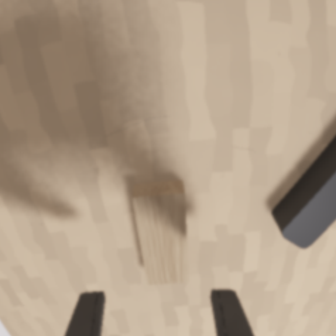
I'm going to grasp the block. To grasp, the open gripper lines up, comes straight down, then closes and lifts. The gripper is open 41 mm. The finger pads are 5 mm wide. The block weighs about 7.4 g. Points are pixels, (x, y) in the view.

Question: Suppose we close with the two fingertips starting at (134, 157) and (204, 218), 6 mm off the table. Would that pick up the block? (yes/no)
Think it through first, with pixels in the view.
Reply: Way in: clear.
The fingers overlap it by 5 mm from their tips.
They meet a corner or a slope.
That's too steep for friction to hold.
Answer: no
